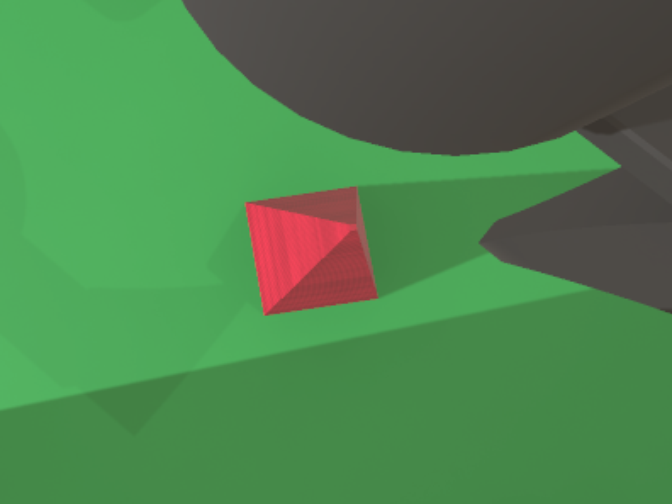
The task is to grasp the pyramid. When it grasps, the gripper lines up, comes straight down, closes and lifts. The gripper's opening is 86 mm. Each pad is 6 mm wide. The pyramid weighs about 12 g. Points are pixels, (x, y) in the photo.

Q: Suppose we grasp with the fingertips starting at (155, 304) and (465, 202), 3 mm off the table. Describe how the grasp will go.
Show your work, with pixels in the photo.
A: Way in: clear.
The fingers overlap it by 39 mm from their tips.
Width at the pads: 28 mm
Once gripped, the pads press on it about 20° from head-on.
Weight: about 12 g
Center of mass: (320, 245), 1 mm horizontally from the middle of where it's gripped
The pads can hold that.
Answer: It's held firmly, and lifts cleanly.
